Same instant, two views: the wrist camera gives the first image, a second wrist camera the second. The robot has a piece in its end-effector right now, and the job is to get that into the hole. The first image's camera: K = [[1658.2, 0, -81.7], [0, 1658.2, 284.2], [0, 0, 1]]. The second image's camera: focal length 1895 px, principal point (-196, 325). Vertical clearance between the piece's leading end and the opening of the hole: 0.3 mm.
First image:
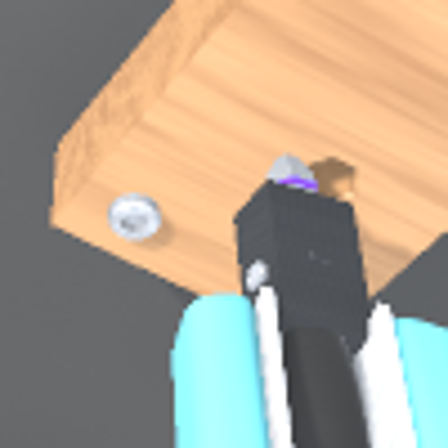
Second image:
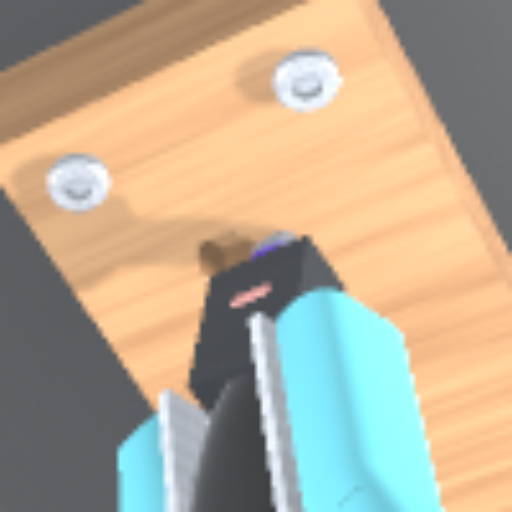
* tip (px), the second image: (283, 240)
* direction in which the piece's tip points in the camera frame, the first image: [0.03, -0.81, 0.59]
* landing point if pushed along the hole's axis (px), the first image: (286, 159)
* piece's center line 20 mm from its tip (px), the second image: (257, 404)
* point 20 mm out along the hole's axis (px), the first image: (342, 349)
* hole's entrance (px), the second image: (229, 260)

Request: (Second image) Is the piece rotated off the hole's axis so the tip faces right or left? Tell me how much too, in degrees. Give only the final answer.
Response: 9° right
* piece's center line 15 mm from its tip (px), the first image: (305, 302)
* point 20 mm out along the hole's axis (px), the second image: (245, 428)
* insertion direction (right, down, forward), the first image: [0.11, -0.71, 0.69]
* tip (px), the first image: (286, 161)
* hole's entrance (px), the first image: (327, 181)
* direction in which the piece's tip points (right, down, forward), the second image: [0.28, -0.60, 0.75]
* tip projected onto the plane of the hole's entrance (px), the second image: (283, 238)

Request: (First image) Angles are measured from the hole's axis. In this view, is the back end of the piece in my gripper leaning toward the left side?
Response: No

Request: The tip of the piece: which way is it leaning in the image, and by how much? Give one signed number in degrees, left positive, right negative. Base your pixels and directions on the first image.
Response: 3°
